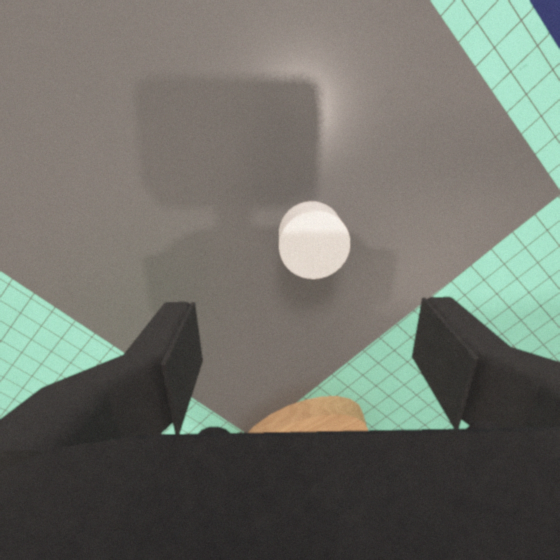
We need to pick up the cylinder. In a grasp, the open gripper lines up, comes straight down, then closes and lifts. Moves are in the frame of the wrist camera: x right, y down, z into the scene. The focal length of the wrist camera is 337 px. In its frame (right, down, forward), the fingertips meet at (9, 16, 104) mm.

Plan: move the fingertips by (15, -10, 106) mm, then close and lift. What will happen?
The fingers miss it, and close on air.

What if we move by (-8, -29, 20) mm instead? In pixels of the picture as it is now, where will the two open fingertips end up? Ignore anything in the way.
(191, 243) and (372, 240)
